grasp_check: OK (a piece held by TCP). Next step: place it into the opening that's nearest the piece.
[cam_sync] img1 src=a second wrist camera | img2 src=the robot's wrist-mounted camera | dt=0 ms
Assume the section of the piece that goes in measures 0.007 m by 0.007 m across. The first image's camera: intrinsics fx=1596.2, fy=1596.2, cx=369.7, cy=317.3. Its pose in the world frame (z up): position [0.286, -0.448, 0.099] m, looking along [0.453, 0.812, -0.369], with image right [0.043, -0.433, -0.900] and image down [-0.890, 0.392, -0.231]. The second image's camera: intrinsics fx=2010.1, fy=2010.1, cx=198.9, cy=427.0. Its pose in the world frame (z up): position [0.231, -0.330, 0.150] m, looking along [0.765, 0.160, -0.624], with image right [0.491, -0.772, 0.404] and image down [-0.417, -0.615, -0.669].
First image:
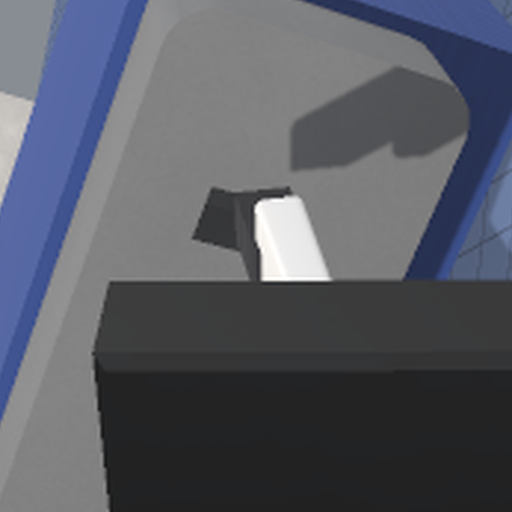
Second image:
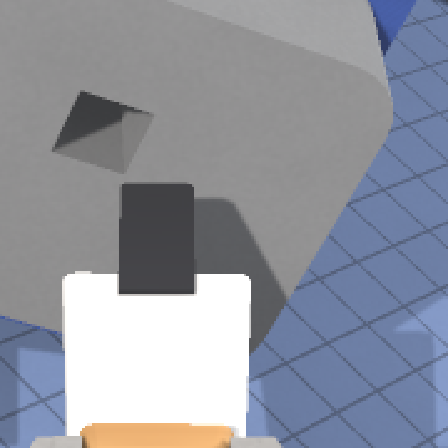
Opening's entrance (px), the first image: (229, 220)
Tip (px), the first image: (261, 210)
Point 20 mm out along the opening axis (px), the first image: (253, 292)
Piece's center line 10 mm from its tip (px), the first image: (275, 248)
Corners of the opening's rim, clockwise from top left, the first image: (211, 186), (268, 202), (247, 254), (191, 239)
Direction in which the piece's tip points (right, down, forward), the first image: [-0.23, -0.53, 0.82]
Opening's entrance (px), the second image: (102, 133)
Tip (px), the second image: (157, 206)
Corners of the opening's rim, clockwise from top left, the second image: (80, 90), (155, 114), (124, 174), (51, 151)
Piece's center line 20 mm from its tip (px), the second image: (156, 344)
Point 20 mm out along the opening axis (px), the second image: (108, 261)
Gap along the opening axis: 8.1 mm
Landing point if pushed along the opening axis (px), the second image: (153, 156)
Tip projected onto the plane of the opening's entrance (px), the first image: (251, 183)

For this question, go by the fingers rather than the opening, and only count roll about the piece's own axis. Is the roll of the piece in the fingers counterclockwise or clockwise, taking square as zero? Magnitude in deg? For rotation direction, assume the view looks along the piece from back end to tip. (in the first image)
0 deg

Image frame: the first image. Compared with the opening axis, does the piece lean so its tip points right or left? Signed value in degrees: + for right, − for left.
0

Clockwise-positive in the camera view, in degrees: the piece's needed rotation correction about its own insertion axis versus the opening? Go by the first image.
23°

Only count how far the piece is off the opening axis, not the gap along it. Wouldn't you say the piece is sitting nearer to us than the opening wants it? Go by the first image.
Yes

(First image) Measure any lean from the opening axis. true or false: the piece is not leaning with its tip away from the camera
true

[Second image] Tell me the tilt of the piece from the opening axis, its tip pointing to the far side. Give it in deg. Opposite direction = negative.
-1
